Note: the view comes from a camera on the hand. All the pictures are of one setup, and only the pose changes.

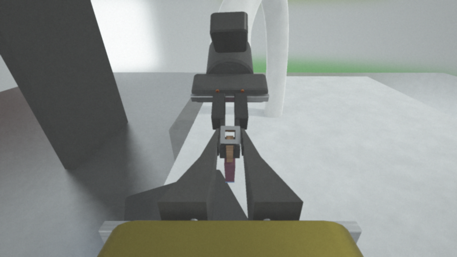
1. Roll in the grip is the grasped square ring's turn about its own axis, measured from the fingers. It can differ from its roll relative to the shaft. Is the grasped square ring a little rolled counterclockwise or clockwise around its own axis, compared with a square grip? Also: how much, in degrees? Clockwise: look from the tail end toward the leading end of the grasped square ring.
0°

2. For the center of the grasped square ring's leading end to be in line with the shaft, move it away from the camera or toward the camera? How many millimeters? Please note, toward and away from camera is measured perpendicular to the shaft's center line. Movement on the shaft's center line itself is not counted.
toward, 2 mm
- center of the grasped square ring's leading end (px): [230, 136]

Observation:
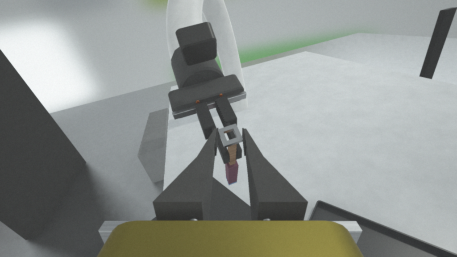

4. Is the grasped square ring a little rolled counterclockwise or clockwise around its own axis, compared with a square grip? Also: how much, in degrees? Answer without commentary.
counterclockwise, 21°

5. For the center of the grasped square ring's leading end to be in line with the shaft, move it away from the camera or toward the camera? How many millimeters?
toward, 1 mm
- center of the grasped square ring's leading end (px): [230, 136]

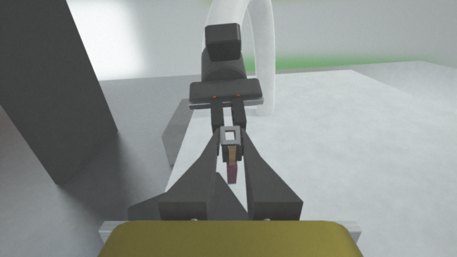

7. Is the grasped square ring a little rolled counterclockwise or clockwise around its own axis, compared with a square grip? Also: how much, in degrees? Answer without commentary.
counterclockwise, 1°

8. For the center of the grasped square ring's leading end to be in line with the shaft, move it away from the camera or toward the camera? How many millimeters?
toward, 1 mm
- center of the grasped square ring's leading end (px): [230, 136]

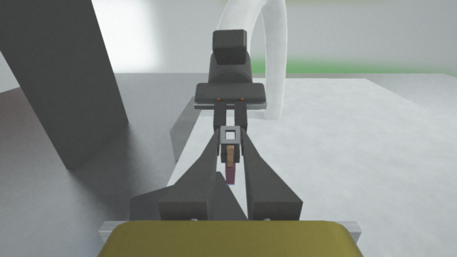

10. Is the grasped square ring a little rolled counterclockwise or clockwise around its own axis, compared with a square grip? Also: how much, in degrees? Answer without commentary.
0°

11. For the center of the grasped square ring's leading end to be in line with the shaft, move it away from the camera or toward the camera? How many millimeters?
0 mm
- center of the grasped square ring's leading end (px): [230, 136]

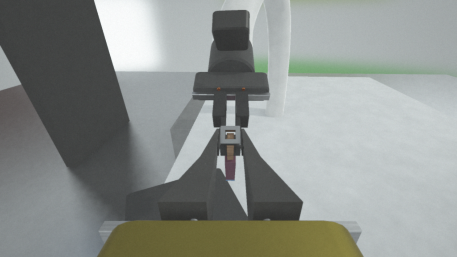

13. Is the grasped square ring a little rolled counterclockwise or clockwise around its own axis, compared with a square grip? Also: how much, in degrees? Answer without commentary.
0°

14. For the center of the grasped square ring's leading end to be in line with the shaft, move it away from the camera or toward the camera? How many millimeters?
away, 1 mm
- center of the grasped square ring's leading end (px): [230, 136]

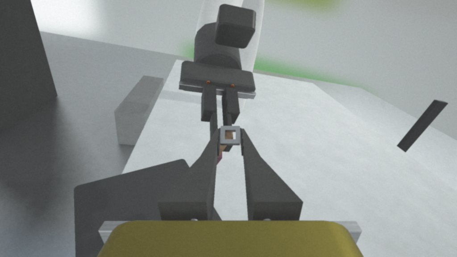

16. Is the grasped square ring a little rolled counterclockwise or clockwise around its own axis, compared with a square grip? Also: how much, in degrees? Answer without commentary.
0°

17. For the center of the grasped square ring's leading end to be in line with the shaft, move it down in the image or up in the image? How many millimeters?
up, 5 mm
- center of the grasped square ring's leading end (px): [230, 136]

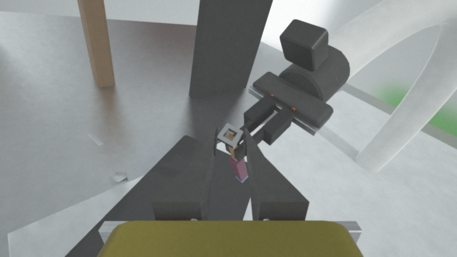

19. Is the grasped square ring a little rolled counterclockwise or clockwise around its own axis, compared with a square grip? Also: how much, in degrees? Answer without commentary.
clockwise, 32°

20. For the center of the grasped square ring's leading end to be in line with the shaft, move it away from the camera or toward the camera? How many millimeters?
away, 2 mm
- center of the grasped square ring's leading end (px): [230, 136]

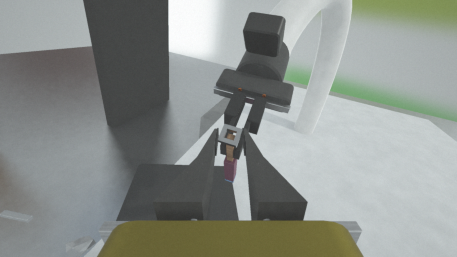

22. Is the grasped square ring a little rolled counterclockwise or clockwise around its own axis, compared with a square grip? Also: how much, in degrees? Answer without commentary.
clockwise, 19°

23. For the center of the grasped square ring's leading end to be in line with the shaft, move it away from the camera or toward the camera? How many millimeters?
0 mm
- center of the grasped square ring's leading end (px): [230, 136]
